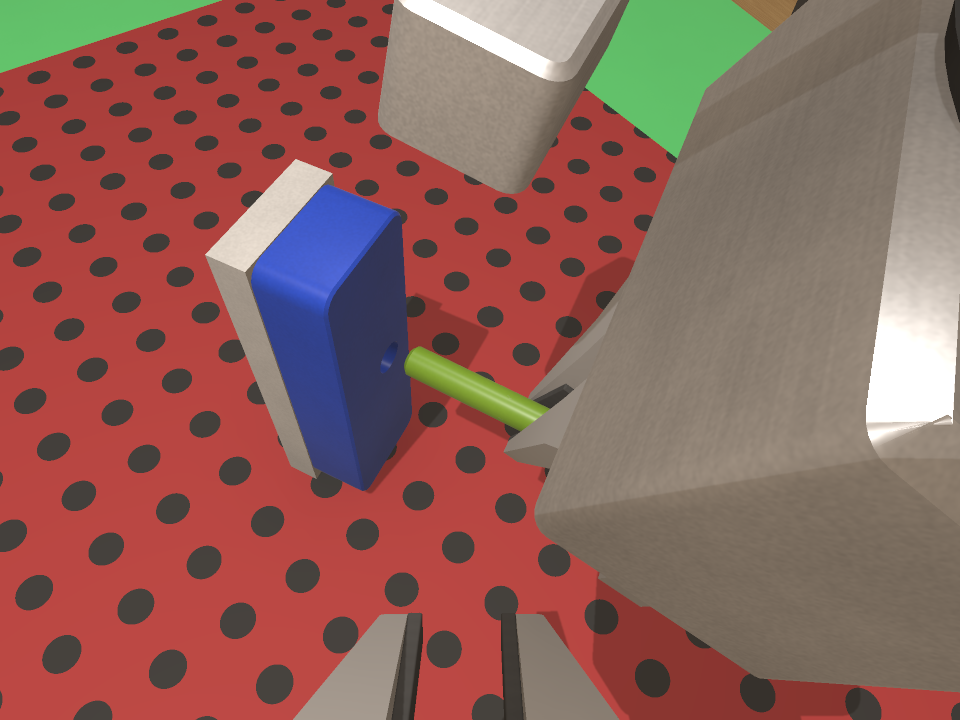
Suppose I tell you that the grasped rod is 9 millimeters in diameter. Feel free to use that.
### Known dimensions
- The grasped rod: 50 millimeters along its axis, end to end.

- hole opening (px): (389, 357)
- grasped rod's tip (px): (410, 359)
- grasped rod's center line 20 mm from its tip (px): (471, 388)
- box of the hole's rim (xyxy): [380, 341, 397, 373]
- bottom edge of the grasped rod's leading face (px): (405, 369)
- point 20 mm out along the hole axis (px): (450, 384)
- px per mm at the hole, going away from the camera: 1.1
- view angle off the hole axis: 72°
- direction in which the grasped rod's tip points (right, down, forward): [-0.87, -0.41, 0.27]
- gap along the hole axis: 0.70 cm
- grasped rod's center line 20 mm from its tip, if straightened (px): (473, 386)
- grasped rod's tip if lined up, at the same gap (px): (410, 366)
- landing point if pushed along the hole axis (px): (388, 349)
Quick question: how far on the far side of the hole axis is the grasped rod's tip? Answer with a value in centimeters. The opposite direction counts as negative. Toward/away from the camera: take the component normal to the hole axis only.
-0.32
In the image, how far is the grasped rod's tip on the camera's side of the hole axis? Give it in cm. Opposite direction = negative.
0.32
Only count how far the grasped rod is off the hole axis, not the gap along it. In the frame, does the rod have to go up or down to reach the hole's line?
It has to go down in the frame.
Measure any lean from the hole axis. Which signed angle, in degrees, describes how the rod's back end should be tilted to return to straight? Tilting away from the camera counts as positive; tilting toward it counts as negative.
+4°
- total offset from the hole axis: 0.37 cm
